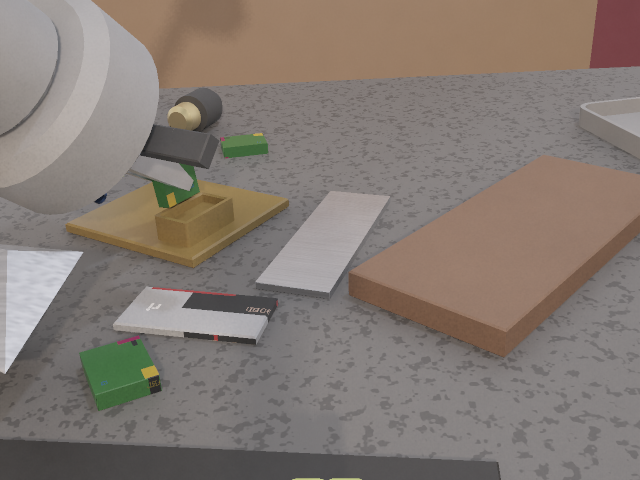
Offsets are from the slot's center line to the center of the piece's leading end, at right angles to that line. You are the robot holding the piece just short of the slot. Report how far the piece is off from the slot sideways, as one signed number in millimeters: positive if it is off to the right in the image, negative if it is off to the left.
-5.2 mm
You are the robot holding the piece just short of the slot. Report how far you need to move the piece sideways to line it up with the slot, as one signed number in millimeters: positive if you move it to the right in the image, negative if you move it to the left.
+5.2 mm
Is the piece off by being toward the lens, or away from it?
Away from the lens, 4.5 mm.
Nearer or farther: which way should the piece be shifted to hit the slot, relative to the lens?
Nearer
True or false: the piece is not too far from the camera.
False
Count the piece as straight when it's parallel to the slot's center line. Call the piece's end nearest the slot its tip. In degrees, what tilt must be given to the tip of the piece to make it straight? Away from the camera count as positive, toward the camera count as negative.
+7°
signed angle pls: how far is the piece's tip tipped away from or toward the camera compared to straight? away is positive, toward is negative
-7°
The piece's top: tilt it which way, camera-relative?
Toward the camera.
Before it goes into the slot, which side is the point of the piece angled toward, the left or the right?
It's angled toward the right.
